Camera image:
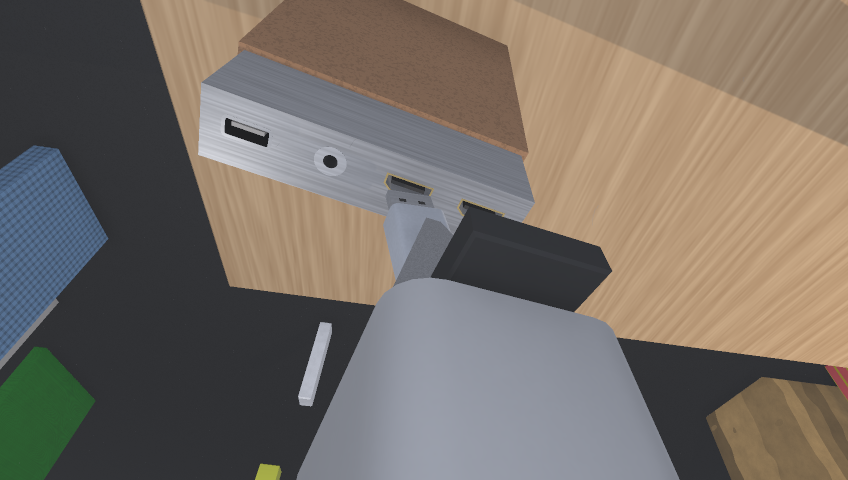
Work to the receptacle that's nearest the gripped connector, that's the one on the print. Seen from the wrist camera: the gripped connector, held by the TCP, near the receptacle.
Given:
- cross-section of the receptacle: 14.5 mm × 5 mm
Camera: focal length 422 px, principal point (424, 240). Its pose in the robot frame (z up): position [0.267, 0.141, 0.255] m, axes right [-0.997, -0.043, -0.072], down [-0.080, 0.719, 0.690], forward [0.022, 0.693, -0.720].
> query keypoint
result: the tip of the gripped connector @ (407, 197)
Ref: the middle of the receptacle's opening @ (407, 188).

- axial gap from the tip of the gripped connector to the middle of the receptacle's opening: 5.5 mm
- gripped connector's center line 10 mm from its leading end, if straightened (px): (404, 216)
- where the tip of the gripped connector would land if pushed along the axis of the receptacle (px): (408, 188)
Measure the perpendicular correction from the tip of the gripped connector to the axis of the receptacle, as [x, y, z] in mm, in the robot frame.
[0.2, 0.0, 0.0]
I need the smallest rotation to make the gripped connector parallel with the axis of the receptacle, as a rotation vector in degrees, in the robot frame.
[7, 16, 1]
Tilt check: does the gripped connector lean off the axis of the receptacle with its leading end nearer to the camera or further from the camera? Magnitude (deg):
nearer, 6.0 degrees
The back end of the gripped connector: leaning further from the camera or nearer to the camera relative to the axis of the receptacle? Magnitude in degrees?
further, 6.0 degrees
